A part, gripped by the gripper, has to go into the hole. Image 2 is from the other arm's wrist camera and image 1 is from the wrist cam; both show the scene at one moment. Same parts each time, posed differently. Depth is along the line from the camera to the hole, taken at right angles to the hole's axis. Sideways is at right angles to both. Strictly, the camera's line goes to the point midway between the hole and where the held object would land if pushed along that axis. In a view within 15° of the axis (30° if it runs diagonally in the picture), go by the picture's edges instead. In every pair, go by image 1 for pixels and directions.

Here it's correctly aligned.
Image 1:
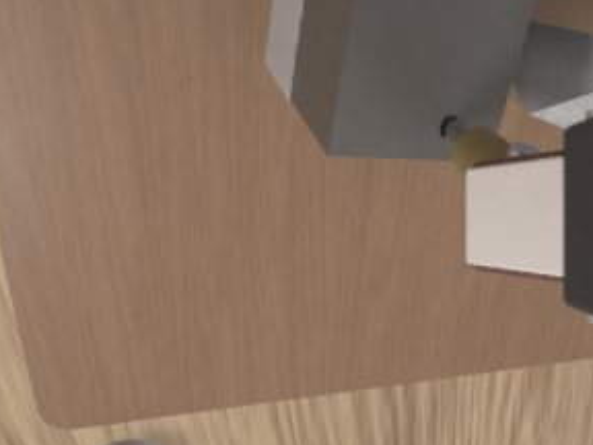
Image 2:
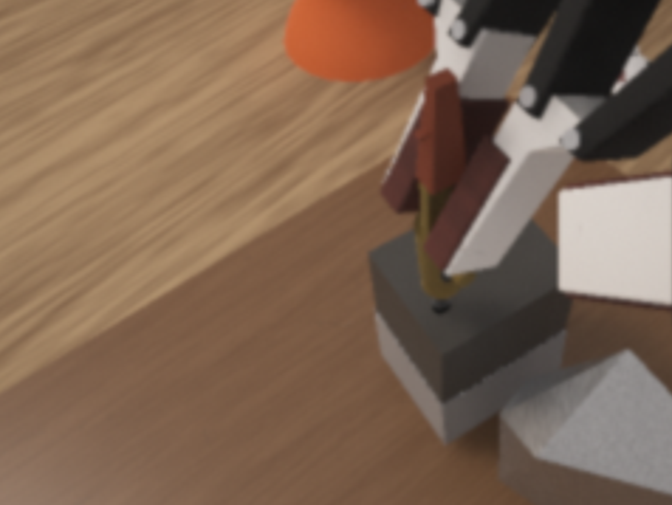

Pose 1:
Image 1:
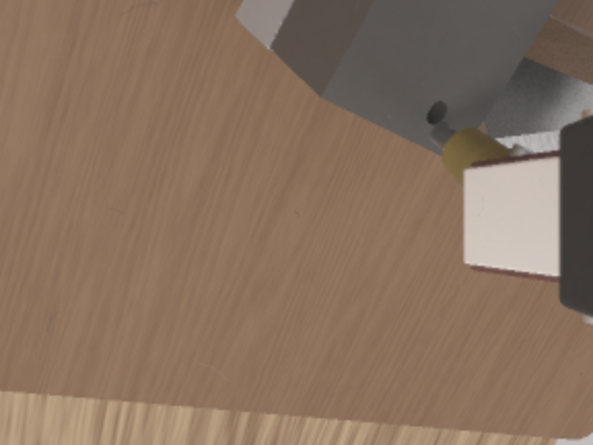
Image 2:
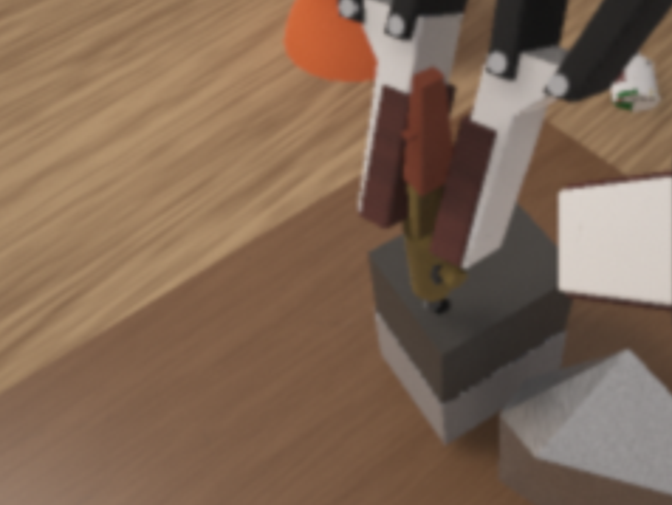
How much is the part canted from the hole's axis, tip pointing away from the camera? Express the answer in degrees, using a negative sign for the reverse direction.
0
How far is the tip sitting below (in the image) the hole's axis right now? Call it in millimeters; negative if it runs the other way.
3.5
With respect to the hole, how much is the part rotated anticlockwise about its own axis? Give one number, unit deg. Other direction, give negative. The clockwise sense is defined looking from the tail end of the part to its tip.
3

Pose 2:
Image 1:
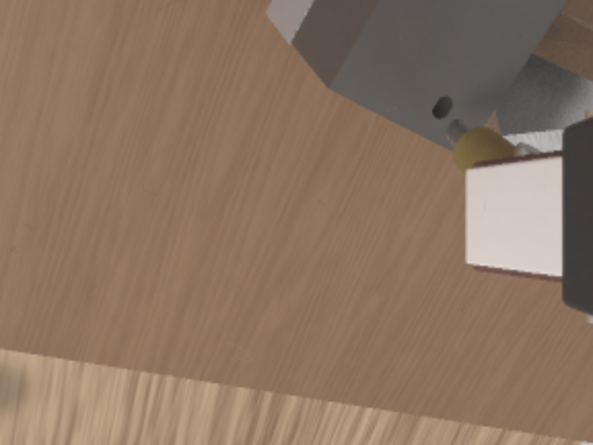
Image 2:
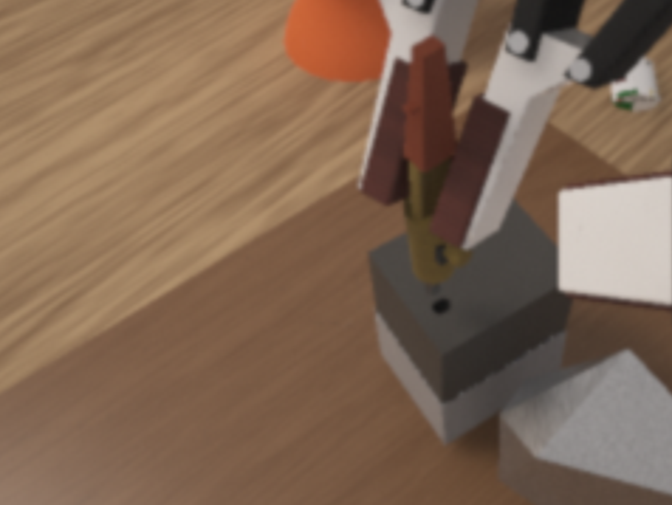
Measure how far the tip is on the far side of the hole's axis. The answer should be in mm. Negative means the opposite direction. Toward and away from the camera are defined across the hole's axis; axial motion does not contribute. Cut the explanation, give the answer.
-0.5
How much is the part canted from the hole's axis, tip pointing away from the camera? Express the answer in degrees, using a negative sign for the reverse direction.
0
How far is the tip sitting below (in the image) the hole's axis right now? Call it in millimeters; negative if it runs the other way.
2.3
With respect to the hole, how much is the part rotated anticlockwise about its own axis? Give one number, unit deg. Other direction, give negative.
7
